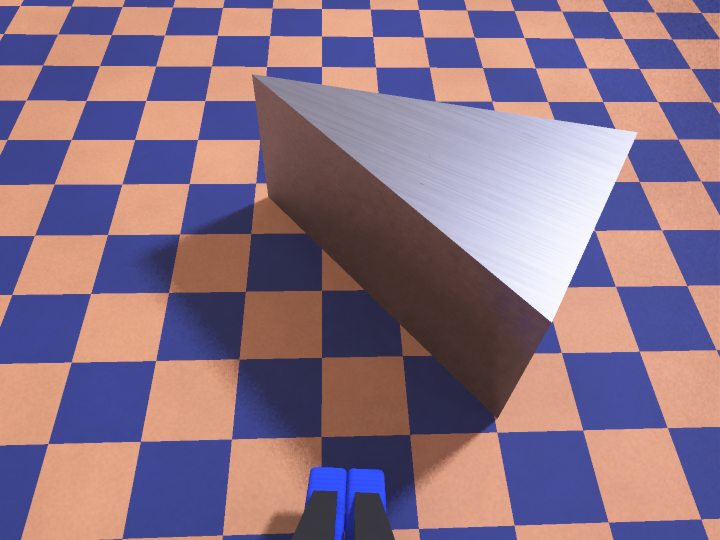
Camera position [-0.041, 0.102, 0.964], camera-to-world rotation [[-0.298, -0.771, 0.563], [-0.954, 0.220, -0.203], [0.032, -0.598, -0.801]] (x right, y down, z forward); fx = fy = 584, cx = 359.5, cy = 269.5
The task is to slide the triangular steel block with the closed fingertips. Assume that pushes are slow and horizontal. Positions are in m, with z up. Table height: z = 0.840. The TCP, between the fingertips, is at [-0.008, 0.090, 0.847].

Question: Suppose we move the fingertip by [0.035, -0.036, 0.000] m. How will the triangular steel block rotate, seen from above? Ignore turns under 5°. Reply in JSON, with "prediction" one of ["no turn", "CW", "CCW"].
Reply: {"prediction": "CCW"}
